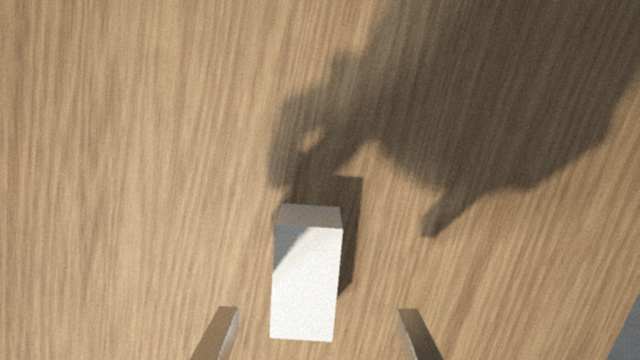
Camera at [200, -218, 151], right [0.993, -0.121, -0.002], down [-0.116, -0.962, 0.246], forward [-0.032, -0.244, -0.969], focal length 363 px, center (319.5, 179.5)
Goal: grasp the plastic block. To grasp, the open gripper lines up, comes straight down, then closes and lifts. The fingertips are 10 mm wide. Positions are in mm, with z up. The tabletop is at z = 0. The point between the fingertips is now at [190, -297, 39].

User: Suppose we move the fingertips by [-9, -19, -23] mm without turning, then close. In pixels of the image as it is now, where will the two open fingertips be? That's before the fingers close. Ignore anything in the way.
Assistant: [238, 325] and [368, 327]

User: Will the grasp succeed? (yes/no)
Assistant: yes
